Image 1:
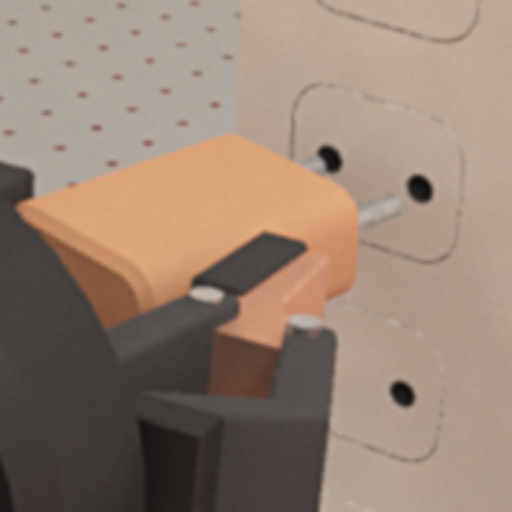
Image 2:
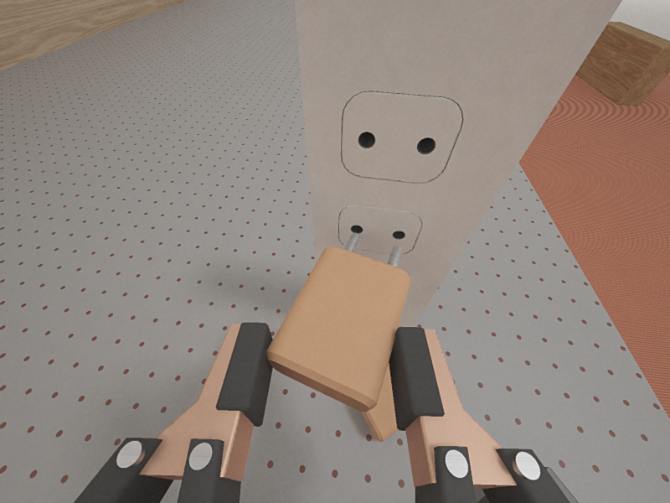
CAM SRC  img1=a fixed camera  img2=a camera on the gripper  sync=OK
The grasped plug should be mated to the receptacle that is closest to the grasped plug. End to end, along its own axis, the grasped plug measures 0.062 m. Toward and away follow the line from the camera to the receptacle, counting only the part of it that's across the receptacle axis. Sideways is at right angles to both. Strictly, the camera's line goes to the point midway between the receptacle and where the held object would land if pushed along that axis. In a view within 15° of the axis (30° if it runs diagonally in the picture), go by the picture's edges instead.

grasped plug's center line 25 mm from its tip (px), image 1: (250, 226)
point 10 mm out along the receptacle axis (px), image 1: (343, 192)
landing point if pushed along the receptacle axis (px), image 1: (374, 174)
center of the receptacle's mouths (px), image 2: (377, 232)
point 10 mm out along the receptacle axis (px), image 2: (375, 249)
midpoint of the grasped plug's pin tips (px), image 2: (376, 241)
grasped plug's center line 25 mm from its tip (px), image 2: (357, 288)
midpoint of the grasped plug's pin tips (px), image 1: (356, 185)

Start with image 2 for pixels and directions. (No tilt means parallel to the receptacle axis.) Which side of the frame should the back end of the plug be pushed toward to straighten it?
Right

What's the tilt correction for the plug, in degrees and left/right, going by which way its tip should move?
13° left
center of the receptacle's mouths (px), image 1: (374, 174)
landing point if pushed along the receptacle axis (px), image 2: (377, 232)

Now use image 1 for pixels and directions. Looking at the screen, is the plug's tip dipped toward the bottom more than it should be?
Yes
